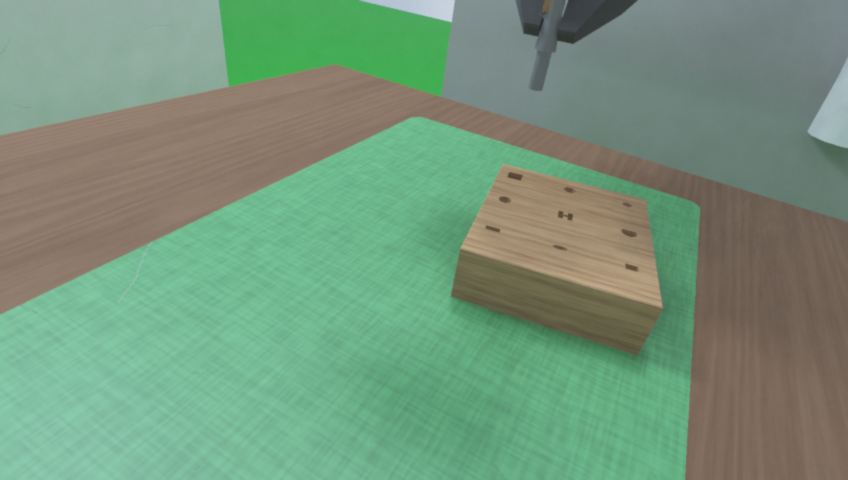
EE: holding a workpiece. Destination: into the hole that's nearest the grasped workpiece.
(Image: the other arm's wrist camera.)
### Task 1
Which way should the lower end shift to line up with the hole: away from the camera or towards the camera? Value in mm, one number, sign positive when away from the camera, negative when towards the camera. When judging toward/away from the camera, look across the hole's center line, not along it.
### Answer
7.9
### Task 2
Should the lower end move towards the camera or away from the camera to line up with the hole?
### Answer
away
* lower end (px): [535, 89]
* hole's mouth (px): [505, 199]
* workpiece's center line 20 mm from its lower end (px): [547, 41]
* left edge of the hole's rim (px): [498, 198]
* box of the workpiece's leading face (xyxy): [528, 86, 542, 91]
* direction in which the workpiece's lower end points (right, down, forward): [-0.13, 0.83, 0.55]
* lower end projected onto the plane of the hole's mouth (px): [505, 207]
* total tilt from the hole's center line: 0°
